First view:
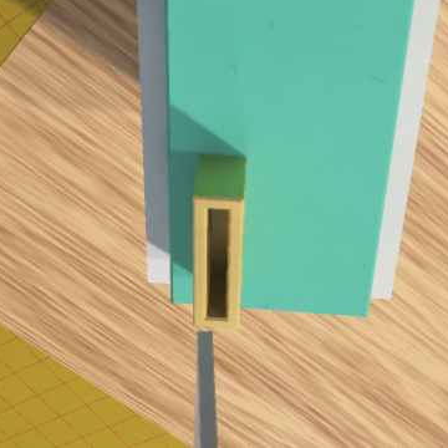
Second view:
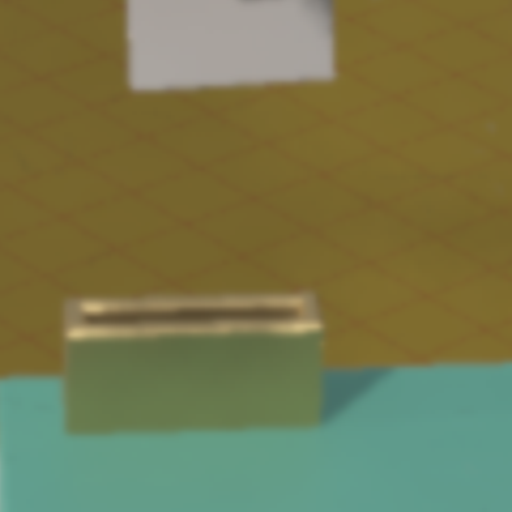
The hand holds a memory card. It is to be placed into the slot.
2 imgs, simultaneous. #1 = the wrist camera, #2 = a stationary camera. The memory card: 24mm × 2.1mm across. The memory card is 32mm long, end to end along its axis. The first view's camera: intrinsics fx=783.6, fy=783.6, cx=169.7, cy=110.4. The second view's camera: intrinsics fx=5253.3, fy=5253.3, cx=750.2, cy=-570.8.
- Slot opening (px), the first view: [216, 267]
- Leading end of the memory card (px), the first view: [202, 386]
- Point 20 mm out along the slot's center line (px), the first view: [208, 350]
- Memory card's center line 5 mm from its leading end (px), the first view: [203, 416]
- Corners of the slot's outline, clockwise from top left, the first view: [206, 209], [228, 211], [226, 319], [205, 318]
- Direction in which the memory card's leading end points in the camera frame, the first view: [0.01, -0.55, 0.84]
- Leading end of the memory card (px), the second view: [232, 80]
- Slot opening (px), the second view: [193, 312]
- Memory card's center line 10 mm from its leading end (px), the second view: [230, 9]
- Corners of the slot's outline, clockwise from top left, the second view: [85, 307], [298, 301], [301, 316], [87, 322]
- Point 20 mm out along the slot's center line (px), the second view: [197, 162]
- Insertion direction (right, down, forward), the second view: [-0.06, 0.95, 0.32]
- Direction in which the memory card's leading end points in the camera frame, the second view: [-0.01, 0.90, 0.43]
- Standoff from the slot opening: 30.7 mm
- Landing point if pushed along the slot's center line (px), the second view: [226, 311]
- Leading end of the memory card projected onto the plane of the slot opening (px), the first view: [217, 250]
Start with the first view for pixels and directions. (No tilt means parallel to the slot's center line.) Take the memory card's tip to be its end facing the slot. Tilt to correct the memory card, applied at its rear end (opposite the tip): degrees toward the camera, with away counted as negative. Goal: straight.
3°
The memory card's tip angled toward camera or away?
toward
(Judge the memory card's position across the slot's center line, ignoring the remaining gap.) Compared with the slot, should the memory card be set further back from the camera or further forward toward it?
Further back
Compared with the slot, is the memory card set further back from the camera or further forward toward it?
Further forward
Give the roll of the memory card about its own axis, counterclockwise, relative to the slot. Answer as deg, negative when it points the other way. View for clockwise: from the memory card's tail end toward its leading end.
-1
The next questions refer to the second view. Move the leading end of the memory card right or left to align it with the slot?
Left
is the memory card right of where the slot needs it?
yes
